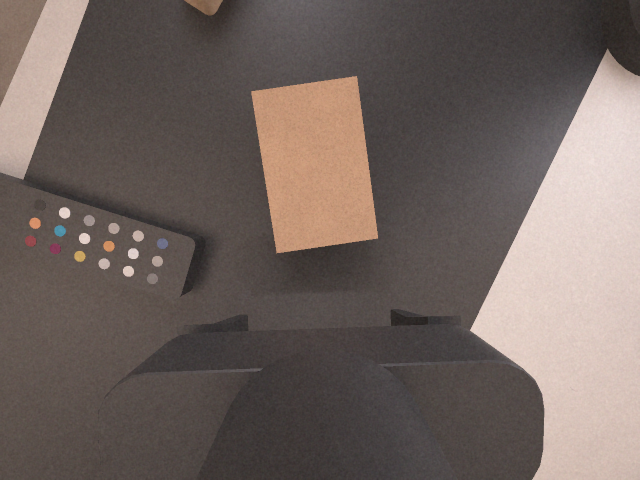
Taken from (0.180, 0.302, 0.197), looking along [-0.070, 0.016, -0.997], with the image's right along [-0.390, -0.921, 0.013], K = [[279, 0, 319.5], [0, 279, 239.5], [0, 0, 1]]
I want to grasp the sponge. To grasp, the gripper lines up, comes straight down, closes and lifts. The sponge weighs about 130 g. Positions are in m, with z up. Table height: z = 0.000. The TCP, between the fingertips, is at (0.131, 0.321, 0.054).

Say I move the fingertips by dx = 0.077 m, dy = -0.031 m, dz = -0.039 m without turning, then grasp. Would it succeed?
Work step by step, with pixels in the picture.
Open fingertips: (258, 174) and (374, 170)
Their height above the table: 0.015 m
Way in: clear.
The fingers overlap it by 0.012 m from their tips.
Width at the pads: 0.064 m
Once gripped, the pads press on it about 5° from head-on.
Weight: about 130 g
Center of mass: (316, 170), 0.002 m horizontally from the middle of where it's gripped
The pads can hold that.
Answer: Yes.

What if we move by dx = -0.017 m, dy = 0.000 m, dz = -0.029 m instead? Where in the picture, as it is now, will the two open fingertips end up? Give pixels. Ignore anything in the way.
(270, 330) and (388, 326)

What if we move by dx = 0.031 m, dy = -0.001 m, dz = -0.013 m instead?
(232, 265) and (365, 261)

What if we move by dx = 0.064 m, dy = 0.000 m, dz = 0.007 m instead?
(190, 210) and (345, 205)

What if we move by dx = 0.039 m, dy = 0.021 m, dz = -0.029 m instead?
(202, 262) and (323, 258)

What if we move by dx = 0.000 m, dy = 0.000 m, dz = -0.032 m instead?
(260, 305) and (377, 301)

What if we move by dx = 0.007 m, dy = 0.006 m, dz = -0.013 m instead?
(238, 308) and (369, 304)
